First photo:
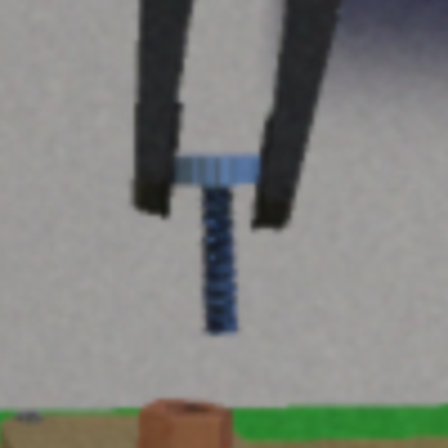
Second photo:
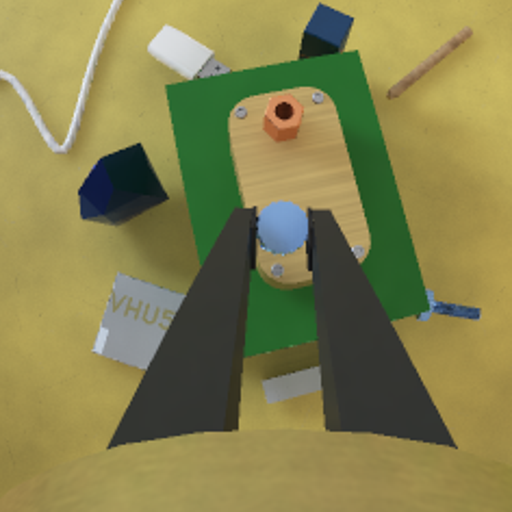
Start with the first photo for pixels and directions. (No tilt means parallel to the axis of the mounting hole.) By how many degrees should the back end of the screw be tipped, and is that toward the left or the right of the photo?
6°, toward the right.
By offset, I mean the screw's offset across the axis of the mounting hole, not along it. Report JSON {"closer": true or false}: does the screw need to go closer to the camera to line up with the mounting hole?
{"closer": true}
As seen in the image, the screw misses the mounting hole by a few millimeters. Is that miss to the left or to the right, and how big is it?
To the right, 4 mm
